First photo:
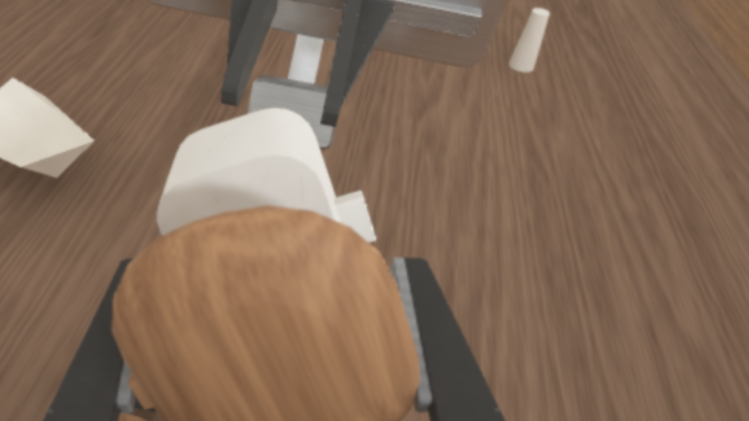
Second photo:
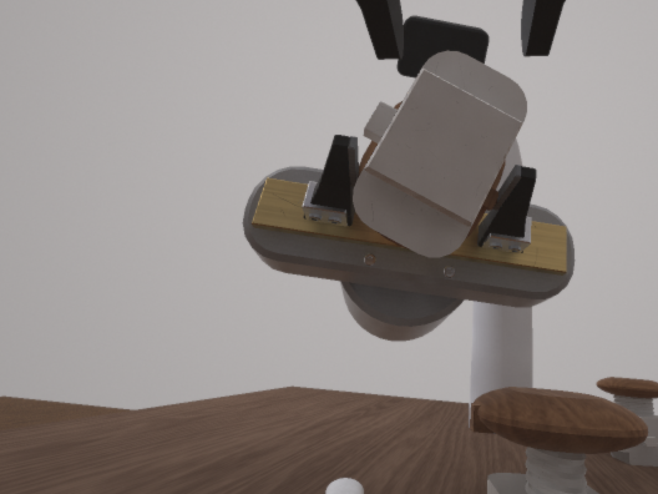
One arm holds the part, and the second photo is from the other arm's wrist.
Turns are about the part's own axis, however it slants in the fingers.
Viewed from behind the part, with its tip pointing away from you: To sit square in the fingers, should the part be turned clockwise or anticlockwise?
Clockwise

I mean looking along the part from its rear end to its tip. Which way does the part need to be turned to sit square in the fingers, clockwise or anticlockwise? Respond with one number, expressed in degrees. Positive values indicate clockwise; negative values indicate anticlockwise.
19

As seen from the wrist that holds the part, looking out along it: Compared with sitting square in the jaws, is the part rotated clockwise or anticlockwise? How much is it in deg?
Anticlockwise, 19°

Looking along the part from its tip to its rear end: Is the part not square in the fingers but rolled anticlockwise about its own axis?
No
